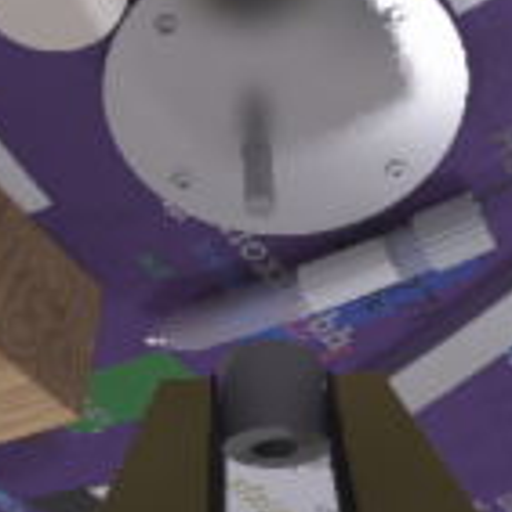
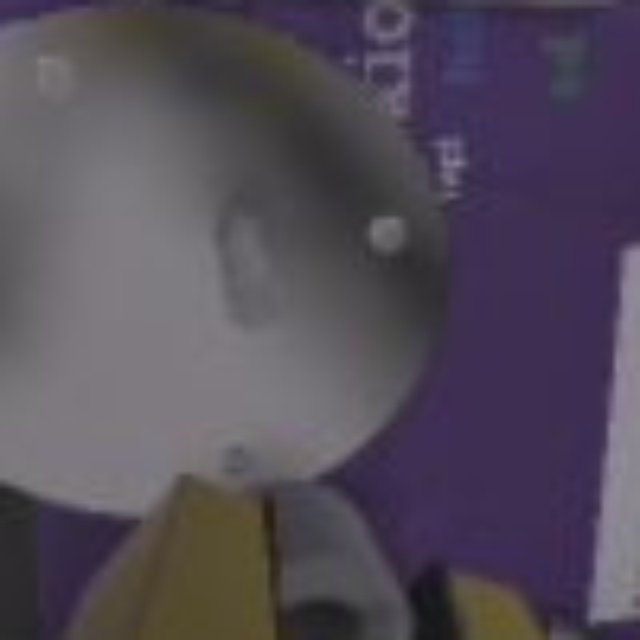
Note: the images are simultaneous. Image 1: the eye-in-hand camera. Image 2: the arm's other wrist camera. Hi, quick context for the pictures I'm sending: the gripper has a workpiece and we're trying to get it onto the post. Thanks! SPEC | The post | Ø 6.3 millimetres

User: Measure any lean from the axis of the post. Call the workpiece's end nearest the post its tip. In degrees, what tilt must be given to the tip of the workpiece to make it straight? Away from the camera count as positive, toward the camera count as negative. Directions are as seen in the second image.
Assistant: -7.1°

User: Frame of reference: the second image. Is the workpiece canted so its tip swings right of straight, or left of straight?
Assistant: Left

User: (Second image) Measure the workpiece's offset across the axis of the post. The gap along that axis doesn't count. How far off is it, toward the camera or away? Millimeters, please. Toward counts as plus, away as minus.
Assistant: -2.7 mm

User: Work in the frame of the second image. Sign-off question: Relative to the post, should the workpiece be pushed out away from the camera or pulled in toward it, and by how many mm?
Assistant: In toward the camera, 2.7 mm

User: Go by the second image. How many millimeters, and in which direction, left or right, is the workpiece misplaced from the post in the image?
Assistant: 2.1 mm, left

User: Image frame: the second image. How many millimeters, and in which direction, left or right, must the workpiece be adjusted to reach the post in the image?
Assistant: 2.1 mm, right

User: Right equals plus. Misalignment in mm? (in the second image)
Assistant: -2.1 mm
